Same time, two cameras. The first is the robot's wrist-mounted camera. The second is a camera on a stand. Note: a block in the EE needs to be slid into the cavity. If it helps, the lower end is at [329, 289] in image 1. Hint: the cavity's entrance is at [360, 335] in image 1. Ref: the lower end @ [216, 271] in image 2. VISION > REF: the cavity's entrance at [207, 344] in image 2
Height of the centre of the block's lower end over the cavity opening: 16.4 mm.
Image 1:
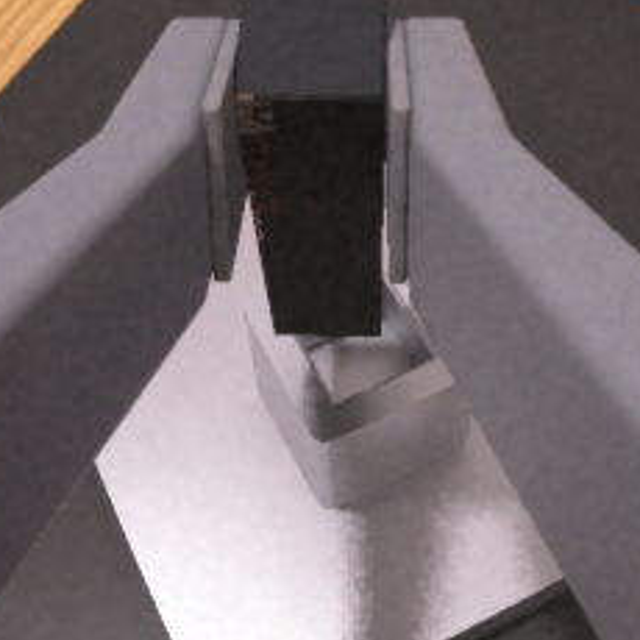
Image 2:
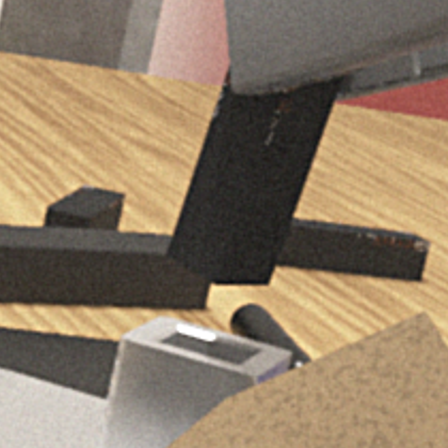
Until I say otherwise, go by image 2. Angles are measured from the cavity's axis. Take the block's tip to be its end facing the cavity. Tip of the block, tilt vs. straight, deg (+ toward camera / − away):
-5°
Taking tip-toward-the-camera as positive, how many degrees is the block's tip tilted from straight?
-5 degrees
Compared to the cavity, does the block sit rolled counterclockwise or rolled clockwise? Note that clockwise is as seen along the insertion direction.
Clockwise
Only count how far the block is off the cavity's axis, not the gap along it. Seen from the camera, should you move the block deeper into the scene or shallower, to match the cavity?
Deeper
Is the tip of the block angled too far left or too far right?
Too far left
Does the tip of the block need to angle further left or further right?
Further right
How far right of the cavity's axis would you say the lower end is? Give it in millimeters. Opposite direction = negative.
-1.6
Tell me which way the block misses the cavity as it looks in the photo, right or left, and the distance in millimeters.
Left, 1.6 millimeters
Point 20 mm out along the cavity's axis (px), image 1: [359, 266]
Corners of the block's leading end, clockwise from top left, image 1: [283, 245], [379, 247], [377, 335], [277, 333]
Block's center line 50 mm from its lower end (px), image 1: [315, 96]
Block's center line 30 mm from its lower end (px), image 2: [264, 133]
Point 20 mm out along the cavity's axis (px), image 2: [229, 252]
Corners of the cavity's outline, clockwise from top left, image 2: [154, 340], [180, 326], [259, 349], [236, 363]
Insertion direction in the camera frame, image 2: [-0.17, 0.95, 0.26]
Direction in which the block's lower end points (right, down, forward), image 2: [-0.24, 0.90, 0.36]
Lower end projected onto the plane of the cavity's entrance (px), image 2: [198, 348]
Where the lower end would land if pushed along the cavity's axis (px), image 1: [332, 345]
